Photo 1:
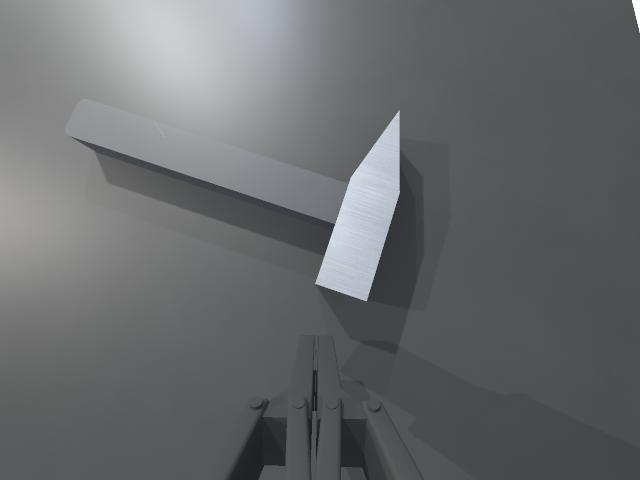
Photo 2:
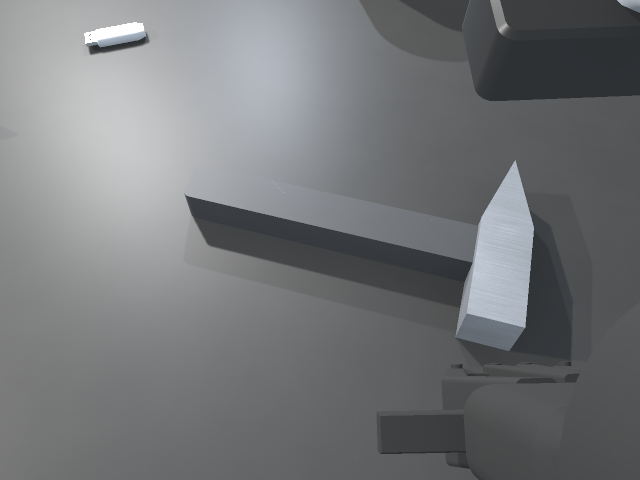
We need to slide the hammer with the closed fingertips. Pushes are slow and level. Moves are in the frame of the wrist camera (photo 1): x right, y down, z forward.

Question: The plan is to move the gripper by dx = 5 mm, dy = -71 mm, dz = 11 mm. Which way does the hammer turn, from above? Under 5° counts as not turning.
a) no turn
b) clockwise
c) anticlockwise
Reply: b

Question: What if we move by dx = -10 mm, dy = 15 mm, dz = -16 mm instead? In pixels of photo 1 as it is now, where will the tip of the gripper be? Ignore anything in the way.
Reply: [293, 400]

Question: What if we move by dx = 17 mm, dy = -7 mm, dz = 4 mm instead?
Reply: [347, 336]

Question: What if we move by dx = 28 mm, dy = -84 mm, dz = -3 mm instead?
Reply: [369, 193]

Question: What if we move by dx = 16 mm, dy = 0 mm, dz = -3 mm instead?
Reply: [346, 356]

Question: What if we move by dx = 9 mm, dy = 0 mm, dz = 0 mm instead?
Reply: [333, 353]

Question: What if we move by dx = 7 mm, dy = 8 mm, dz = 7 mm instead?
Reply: [328, 362]
